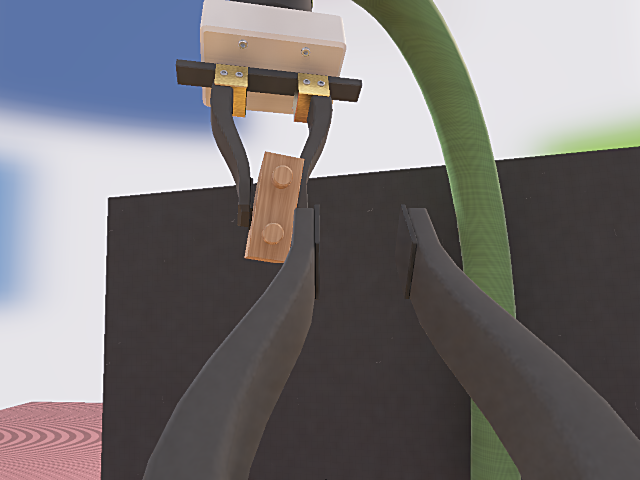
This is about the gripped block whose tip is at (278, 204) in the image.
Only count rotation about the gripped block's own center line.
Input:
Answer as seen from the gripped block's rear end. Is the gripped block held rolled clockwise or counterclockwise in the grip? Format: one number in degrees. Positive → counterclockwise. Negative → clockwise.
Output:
7
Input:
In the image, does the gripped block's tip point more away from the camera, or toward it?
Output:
toward
